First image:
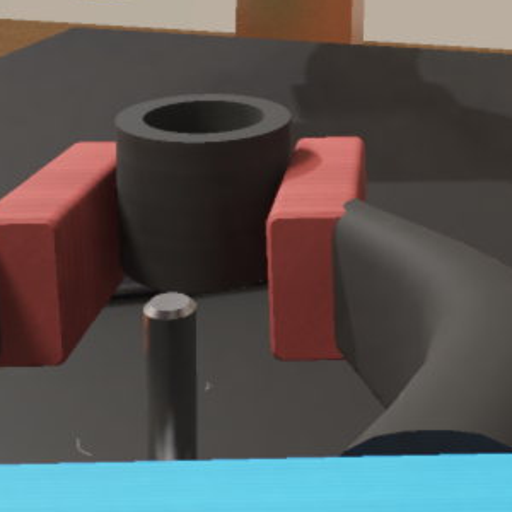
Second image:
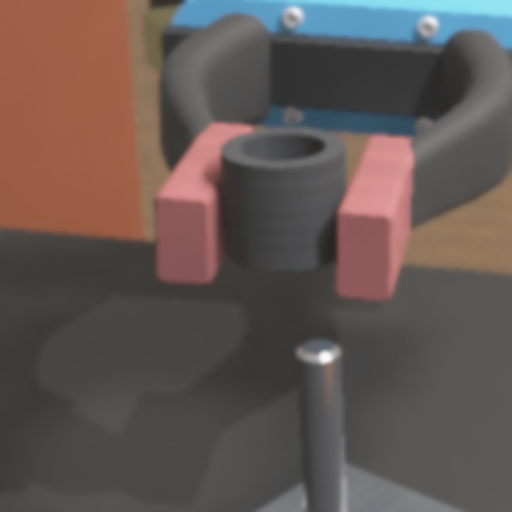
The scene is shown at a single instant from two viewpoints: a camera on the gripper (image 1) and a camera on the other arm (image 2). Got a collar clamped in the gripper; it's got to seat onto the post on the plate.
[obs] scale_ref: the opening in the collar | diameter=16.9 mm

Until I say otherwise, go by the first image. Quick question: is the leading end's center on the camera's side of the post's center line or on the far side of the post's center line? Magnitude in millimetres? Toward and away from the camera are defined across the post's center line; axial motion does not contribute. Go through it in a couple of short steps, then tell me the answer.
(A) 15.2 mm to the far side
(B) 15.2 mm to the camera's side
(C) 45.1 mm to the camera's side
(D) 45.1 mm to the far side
The first image: leading end at (206, 256), post at (169, 301)
The second image: leading end at (286, 248), post at (318, 347)
Let g be the gap along the axis, d the offset away from the first image's camera, and s the offset to the right in the first image
s ≈ 5.6 mm
In the first image it looks 6.0 mm out along the axis: 0.9 g + 0.45 d - 0.01 s = 6.0
In the second image it looks 19.6 mm out along the axis: 0.9 g - 0.44 d = 19.6
Solving: g = 14.3 mm, d = -15.2 mm
Answer: B

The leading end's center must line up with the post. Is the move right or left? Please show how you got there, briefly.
Leading end at (206, 256), post at (169, 301)
Gap along the axis ≈ 14.3 mm
Pushed straight on, it lands at (207, 346)
Its miss has a component of 36.7 px right
Scale that way ≈ 6.57 px/mm
Offset = 36.7 / 6.57 = 5.6 mm
Answer: Left
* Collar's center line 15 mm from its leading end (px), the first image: (205, 158)
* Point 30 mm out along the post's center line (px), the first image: (167, 124)
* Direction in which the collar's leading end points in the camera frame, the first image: [-0.03, 0.98, 0.21]
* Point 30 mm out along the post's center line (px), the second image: (312, 200)
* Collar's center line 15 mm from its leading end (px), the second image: (284, 177)
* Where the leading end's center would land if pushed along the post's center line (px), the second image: (289, 315)
